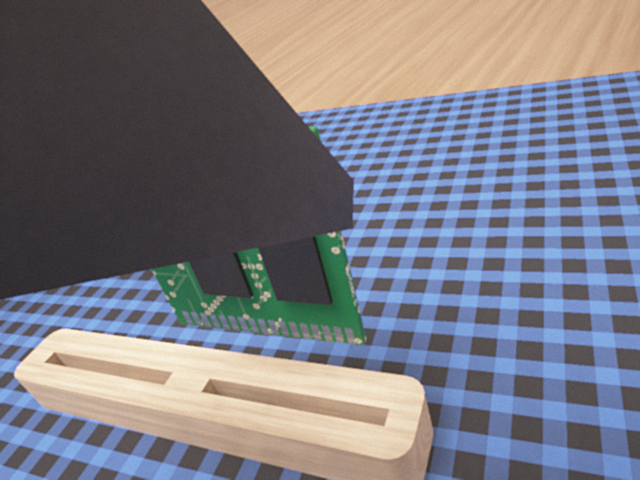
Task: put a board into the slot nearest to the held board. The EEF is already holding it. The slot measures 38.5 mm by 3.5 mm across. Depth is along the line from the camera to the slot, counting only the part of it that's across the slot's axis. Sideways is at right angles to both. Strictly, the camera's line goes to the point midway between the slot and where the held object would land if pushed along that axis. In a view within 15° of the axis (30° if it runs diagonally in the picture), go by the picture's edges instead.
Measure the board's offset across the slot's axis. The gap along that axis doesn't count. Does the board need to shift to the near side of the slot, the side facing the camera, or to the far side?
near
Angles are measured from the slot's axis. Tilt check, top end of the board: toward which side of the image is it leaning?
Right
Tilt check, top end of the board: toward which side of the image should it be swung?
Left
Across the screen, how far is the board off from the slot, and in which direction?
2 mm to the right
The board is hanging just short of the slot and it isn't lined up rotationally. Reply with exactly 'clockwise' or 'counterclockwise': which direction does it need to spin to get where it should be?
clockwise
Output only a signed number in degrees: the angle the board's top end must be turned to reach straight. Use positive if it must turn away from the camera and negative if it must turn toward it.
1.9
